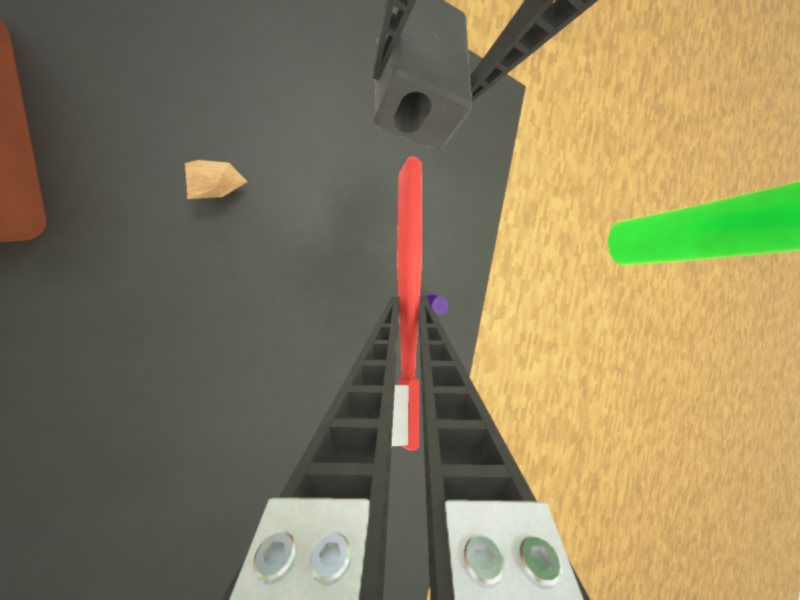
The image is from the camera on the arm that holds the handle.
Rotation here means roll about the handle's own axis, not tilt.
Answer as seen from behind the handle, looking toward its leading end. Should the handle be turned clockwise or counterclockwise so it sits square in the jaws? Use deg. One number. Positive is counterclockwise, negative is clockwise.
25
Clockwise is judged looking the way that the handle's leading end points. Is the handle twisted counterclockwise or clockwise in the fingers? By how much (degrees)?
25° clockwise
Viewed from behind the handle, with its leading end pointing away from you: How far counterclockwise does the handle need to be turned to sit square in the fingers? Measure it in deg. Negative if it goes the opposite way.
25
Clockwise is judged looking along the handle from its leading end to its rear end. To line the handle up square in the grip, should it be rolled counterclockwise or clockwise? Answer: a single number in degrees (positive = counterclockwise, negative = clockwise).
-25
